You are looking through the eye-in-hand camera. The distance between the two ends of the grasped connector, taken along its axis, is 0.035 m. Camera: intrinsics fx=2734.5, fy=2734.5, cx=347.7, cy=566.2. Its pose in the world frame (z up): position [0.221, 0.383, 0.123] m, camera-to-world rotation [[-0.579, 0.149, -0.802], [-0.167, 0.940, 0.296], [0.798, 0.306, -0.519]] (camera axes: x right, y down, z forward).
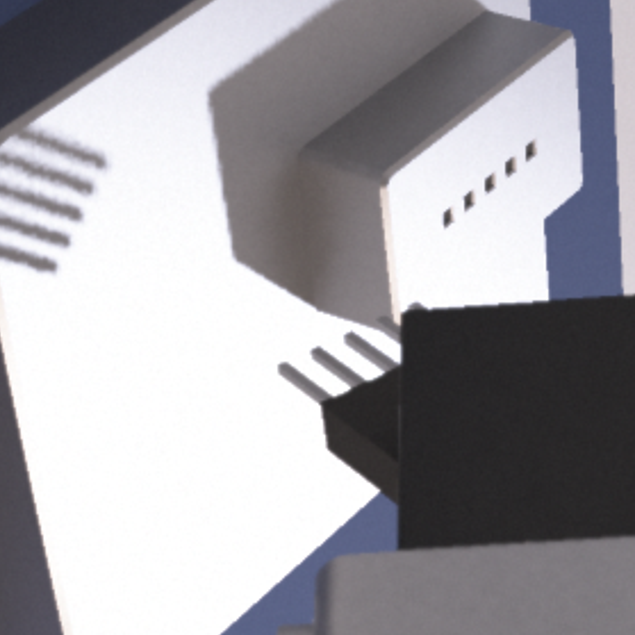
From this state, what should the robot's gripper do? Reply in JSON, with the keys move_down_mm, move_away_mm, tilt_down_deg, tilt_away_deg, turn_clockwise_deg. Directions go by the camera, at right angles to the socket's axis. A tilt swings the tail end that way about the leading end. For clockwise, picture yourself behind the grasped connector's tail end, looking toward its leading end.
{"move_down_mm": -12.5, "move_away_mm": 16.2, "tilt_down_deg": -11, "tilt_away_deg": 17, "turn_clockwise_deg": 0}
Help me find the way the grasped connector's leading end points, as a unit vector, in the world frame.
[-0.32, -0.12, -0.94]
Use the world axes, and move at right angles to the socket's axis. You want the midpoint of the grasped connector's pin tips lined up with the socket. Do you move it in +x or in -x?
-x
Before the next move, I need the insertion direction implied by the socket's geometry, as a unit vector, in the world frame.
[0.00, 0.00, -1.00]
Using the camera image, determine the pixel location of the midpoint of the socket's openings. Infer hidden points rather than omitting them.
(490,183)
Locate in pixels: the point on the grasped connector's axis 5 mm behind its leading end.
(391,367)
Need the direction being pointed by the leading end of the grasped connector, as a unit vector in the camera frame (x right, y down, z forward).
[-0.54, -0.45, 0.71]
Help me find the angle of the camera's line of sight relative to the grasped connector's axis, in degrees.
42
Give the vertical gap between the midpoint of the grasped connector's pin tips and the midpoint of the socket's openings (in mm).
3
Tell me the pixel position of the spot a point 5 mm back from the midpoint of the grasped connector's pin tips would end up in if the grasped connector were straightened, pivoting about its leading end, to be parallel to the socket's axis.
(410,357)
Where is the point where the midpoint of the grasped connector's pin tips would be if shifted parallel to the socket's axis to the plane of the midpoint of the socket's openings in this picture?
(312,325)
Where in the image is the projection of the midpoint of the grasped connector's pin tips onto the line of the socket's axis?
(524,193)
